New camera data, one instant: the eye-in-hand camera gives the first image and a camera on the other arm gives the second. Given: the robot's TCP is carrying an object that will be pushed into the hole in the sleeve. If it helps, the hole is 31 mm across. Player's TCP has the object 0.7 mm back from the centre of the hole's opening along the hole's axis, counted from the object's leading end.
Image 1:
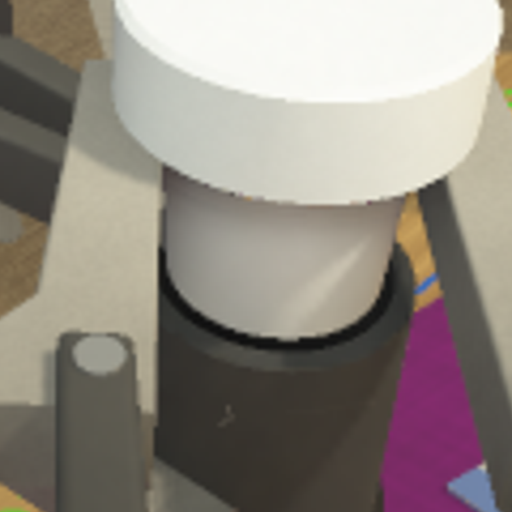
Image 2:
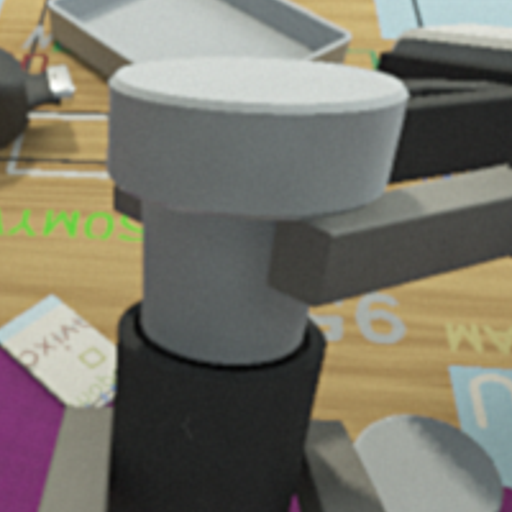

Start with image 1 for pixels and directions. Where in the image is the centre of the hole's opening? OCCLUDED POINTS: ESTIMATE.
(272, 264)

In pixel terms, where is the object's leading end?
(272, 261)

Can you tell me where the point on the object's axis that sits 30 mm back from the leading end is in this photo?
(295, 66)

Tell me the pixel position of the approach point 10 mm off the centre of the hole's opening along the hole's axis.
(279, 204)

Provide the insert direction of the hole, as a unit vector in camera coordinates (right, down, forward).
[0.01, 0.83, 0.55]

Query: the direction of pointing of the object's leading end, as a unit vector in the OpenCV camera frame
[0.01, 0.83, 0.55]

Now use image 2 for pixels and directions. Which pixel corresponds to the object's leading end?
(220, 325)

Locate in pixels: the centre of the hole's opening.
(220, 328)

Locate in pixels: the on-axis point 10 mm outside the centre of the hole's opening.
(227, 275)

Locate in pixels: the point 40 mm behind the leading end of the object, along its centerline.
(254, 79)

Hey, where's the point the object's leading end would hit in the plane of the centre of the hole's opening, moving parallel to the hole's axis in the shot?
(220, 328)

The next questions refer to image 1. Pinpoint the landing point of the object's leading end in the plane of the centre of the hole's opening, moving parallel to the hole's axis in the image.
(272, 264)

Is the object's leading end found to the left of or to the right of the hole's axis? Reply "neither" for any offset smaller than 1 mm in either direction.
neither
